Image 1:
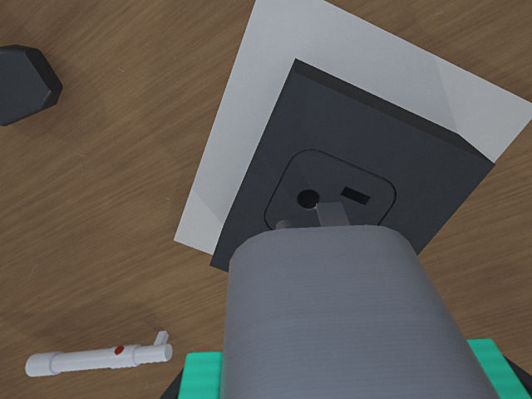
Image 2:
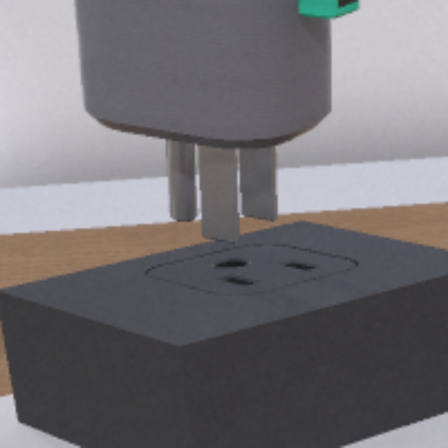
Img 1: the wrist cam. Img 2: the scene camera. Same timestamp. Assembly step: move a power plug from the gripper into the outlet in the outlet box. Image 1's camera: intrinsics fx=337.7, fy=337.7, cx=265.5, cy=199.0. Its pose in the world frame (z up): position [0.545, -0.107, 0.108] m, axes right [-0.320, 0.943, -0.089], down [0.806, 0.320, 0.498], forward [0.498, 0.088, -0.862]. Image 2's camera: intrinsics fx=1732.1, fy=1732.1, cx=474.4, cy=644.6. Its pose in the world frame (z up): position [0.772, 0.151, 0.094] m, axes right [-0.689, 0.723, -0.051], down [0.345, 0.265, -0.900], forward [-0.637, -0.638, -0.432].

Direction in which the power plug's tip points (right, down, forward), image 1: [-0.04, -0.56, 0.83]
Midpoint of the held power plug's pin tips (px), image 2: (214, 224)
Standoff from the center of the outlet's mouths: 7.4 mm
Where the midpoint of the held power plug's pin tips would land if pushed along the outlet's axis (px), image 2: (219, 267)
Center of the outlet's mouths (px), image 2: (251, 268)
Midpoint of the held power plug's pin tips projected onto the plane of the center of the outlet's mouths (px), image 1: (306, 210)
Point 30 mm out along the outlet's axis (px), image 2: (231, 84)

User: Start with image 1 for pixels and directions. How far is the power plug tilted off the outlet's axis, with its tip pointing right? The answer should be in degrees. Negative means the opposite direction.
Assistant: -6.7
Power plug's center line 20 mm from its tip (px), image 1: (319, 283)

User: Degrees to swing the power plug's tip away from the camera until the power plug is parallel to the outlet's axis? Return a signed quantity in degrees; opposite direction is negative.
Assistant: +5.1
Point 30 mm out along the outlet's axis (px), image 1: (337, 285)
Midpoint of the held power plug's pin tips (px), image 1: (306, 224)
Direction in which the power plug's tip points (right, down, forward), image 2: [-0.03, 0.84, 0.54]
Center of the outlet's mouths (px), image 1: (327, 208)

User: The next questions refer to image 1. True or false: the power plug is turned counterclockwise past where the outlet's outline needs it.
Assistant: True

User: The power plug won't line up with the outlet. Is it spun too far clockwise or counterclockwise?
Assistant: It's spun 23.9° too far counterclockwise.
